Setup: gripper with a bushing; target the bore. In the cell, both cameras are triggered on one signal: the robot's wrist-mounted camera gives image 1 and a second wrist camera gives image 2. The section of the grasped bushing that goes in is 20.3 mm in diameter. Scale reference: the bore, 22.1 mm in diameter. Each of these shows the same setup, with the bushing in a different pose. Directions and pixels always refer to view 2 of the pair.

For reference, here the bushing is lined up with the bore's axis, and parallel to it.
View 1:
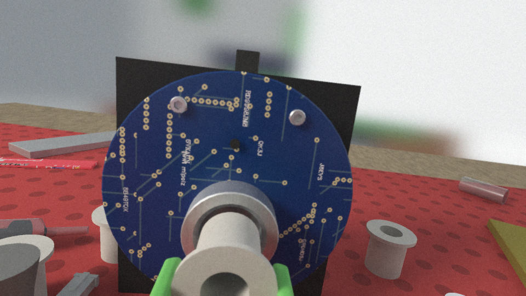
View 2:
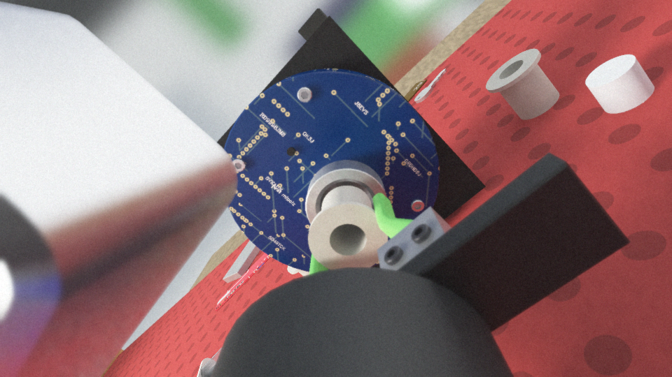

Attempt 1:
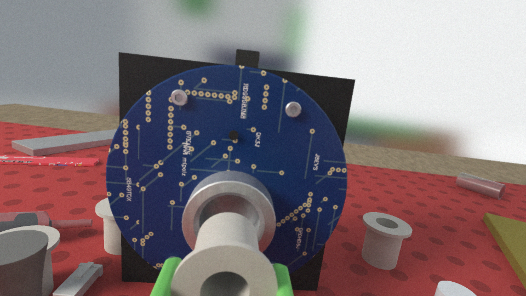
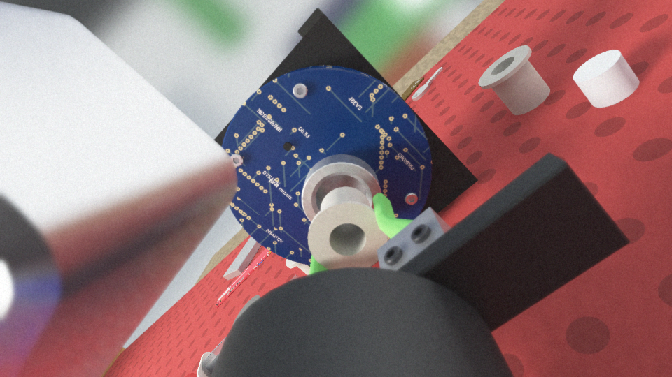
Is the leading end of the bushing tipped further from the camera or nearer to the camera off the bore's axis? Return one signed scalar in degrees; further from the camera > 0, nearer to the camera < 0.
2
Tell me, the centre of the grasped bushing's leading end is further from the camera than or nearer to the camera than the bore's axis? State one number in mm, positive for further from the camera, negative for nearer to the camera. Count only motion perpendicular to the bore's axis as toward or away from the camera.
1.7
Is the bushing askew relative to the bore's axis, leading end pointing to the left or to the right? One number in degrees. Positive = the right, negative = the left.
-1
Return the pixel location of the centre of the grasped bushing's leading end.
(345, 210)

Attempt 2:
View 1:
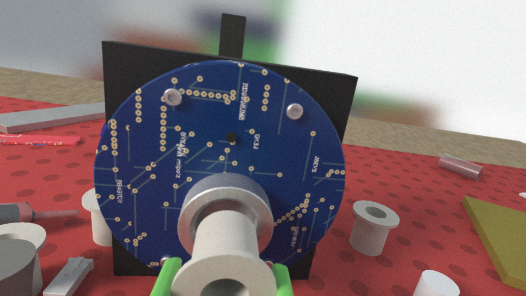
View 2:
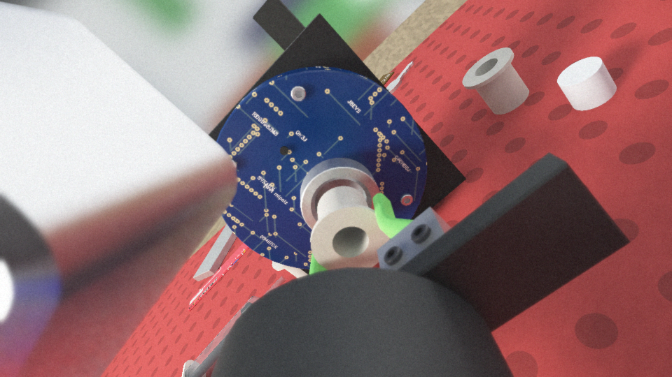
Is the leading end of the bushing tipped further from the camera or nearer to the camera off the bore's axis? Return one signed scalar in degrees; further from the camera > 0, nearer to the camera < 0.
0
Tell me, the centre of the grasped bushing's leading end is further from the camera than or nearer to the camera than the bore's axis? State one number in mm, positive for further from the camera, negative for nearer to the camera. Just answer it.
-0.2
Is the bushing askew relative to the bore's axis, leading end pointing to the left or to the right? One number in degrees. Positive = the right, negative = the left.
0
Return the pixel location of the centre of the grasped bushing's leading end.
(342, 208)

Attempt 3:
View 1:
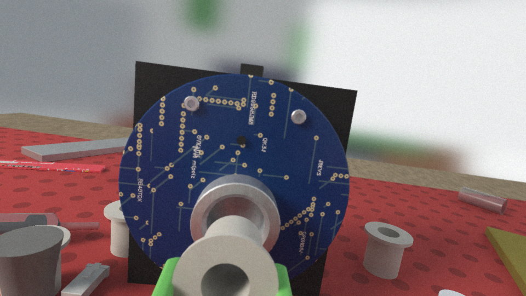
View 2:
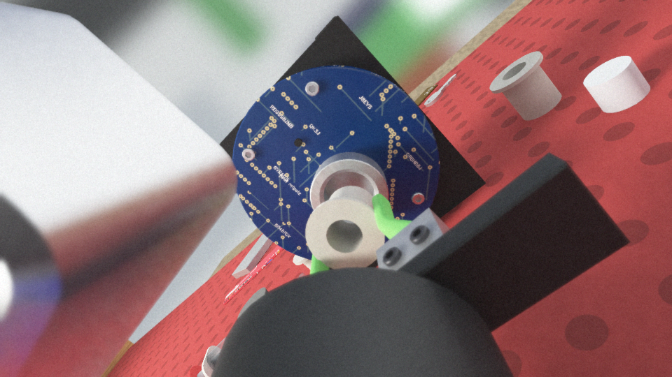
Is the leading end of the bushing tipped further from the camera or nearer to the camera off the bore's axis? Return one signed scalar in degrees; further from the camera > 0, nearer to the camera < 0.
2
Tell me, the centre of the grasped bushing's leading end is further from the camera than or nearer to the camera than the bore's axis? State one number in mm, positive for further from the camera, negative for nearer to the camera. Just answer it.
1.6
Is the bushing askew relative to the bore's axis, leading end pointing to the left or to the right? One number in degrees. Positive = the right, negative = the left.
5
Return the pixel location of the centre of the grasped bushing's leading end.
(352, 209)
